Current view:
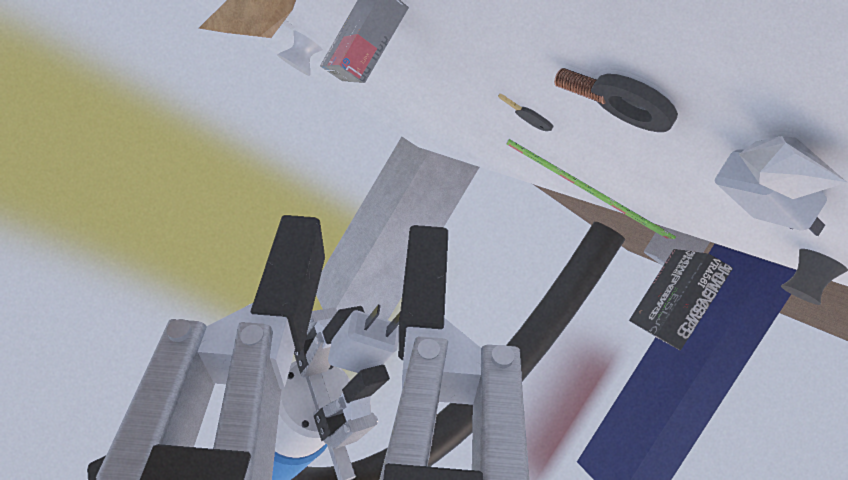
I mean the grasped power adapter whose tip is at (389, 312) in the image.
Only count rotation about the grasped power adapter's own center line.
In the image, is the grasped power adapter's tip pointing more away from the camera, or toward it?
Toward

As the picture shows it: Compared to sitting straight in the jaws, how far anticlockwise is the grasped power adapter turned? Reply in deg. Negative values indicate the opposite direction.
-31
